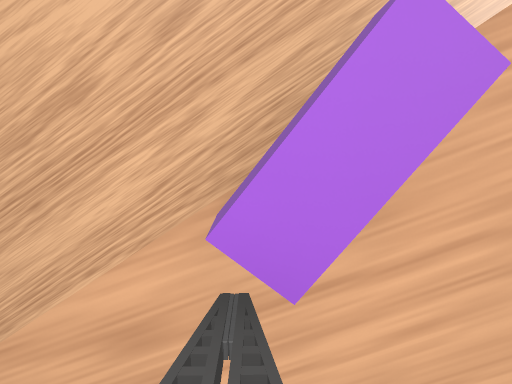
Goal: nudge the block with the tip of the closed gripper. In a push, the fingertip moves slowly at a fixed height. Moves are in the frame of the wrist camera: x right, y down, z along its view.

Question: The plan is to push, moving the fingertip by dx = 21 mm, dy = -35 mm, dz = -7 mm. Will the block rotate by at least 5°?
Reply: No

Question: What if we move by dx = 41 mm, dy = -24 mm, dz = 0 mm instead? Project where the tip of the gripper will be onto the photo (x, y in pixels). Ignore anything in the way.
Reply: [340, 240]
